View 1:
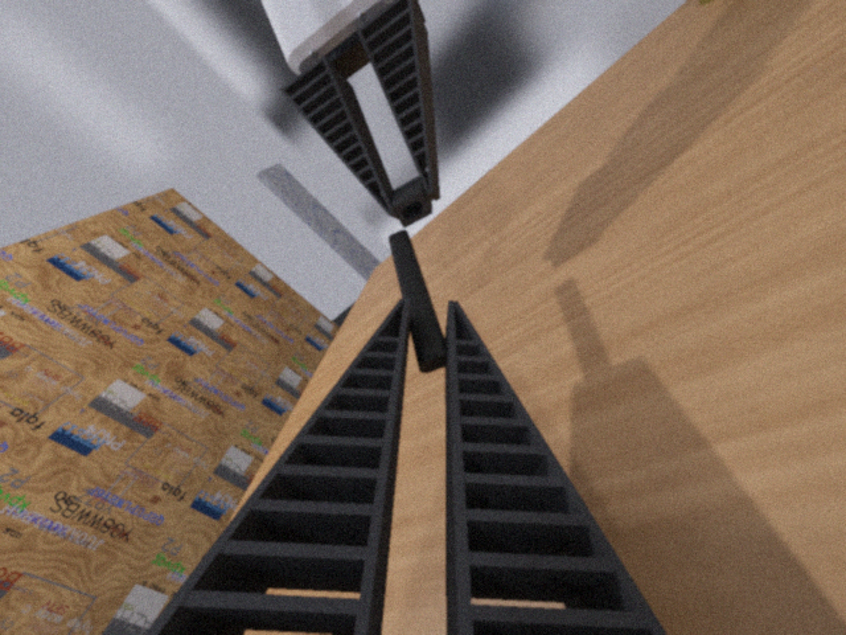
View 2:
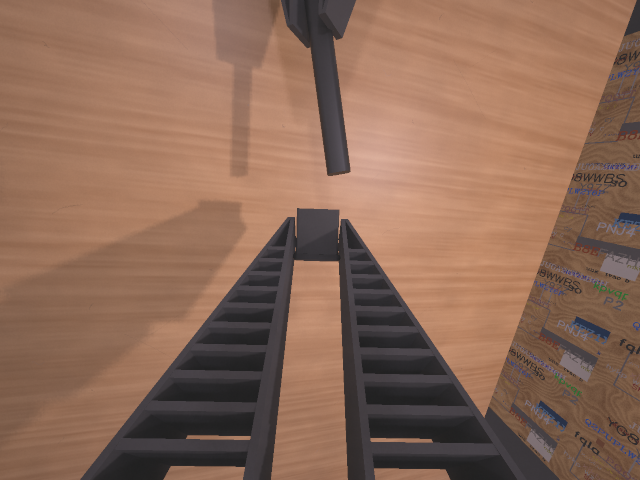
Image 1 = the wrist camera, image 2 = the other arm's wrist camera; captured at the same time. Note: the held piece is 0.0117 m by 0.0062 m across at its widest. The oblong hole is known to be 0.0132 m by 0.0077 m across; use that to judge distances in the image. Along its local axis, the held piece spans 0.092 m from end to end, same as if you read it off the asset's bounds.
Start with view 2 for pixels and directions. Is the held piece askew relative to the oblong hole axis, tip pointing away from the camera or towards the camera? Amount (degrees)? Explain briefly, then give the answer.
Tip at (338, 173)
50 mm back along its center line: (325, 71)
If it were straight, that would be at (343, 65)
The difference has a component of 5.0 px away from the camera
At about 1.2 px/mm, that's 5.0 / 1.2 = 4.2 mm
Its tail end leans asin(4.2 / 50) = 5° that way, so its tip points towards the camera
=> towards, 5 deg
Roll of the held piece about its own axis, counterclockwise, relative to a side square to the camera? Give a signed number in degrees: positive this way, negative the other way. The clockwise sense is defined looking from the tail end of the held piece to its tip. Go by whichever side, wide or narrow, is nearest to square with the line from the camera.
-3
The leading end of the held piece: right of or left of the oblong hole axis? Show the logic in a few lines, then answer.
Tip at (338, 173), oblong hole at (318, 209)
Gap along the axis ≈ 18.0 mm
Pushed straight in, it lands at (337, 209)
Its miss has a component of 19.3 px right
Scale that way ≈ 2.02 px/mm
Offset = 19.3 / 2.02 = 9.6 mm
=> right
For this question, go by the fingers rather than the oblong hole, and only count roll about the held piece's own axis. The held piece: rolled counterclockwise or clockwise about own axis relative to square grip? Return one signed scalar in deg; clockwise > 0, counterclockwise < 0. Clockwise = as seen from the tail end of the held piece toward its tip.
-21
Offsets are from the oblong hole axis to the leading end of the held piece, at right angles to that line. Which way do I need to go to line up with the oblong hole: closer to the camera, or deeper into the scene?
Closer to the camera.
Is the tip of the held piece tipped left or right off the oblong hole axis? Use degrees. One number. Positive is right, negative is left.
+10
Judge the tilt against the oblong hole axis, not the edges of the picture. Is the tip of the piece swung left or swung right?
It's swung right.
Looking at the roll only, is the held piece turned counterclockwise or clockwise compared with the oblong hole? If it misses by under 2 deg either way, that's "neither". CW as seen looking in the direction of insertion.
clockwise
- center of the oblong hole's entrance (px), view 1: (412, 210)
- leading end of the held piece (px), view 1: (398, 236)
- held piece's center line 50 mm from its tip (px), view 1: (414, 291)
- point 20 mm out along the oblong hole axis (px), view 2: (319, 167)
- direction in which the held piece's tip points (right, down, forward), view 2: [0.13, 0.99, 0.01]
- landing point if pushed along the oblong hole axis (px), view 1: (400, 222)
